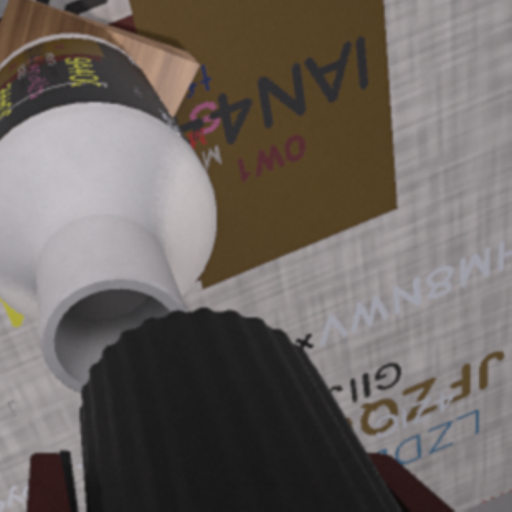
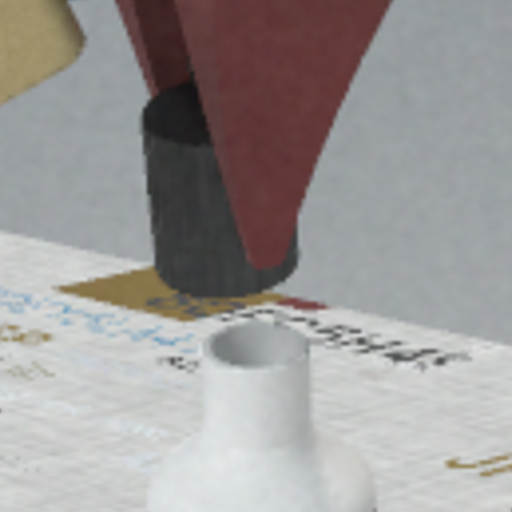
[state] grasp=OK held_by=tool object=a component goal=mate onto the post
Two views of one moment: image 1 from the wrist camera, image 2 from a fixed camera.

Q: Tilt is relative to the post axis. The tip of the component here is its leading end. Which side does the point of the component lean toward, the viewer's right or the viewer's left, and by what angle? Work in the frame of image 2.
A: The viewer's right, 2°
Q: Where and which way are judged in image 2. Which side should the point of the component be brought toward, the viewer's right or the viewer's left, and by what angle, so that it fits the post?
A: The viewer's left, 2°
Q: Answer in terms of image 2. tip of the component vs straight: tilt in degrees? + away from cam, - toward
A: +4°
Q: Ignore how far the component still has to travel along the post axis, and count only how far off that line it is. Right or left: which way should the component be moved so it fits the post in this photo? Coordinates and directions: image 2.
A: right
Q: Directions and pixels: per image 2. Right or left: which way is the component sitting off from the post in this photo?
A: left
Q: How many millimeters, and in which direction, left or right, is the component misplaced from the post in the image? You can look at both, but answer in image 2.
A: 3.9 mm, left
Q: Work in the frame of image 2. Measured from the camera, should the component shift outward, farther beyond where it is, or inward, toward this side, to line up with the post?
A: Inward
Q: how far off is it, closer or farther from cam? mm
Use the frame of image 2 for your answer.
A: farther, 5.1 mm
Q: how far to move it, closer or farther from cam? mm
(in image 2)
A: closer, 5.1 mm
